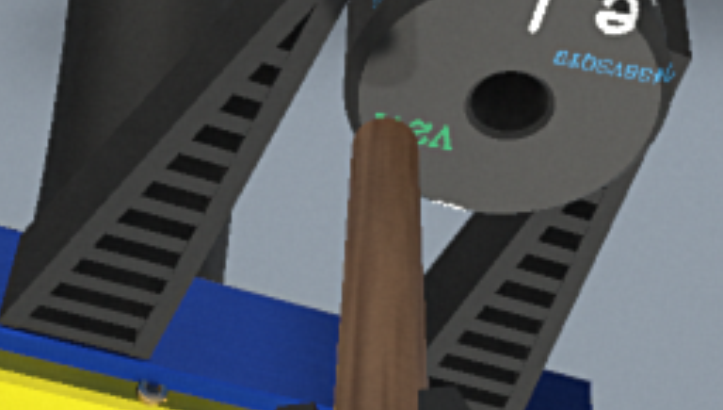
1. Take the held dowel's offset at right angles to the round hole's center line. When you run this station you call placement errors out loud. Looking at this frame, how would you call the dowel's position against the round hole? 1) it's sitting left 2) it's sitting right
1
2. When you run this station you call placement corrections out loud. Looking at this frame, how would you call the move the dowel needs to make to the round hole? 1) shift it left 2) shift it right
2
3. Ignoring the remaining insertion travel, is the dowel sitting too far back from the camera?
No.
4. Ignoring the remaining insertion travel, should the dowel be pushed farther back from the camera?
Yes.
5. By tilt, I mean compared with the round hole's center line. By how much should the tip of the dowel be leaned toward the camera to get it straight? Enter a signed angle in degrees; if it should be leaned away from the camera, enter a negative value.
18°
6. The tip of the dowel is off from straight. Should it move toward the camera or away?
toward
